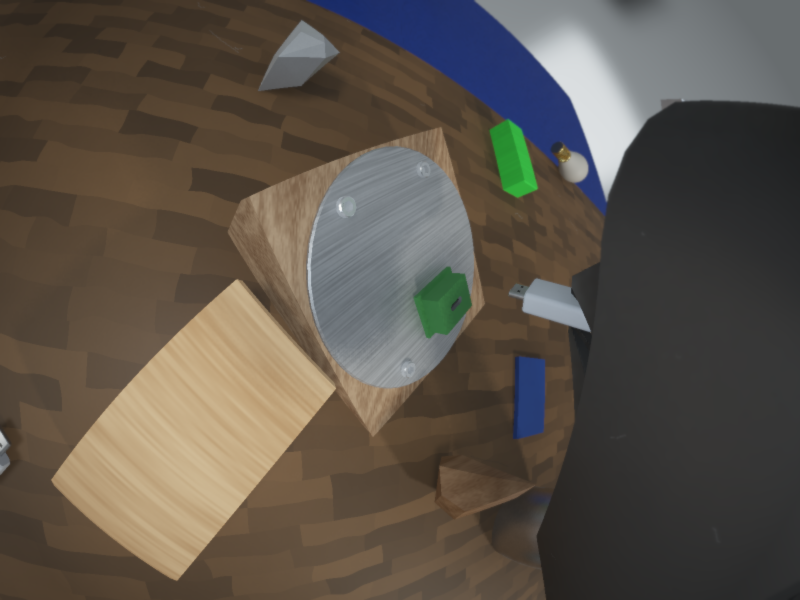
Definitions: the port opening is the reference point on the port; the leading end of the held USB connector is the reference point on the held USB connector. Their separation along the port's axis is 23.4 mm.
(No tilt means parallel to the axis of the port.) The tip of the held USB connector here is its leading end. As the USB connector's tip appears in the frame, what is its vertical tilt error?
Tip tilted up

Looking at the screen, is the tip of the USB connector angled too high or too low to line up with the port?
Too high

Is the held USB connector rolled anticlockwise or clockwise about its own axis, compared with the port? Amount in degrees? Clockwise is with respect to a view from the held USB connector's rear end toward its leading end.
5.2° clockwise

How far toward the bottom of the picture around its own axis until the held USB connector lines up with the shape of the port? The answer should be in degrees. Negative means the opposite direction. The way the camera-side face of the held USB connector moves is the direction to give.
5.2

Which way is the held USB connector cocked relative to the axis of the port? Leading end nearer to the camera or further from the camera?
Nearer

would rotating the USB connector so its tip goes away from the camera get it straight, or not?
yes
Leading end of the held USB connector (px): x=512, y=289
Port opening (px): x=456, y=303
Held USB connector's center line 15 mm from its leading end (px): x=549, y=300
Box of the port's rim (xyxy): [451, 296, 461, 311]
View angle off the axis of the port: 58.5°
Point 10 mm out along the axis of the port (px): x=477, y=306
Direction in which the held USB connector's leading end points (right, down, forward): [-0.78, -0.26, 0.57]
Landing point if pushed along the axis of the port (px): x=460, y=285
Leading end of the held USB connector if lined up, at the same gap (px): x=508, y=310
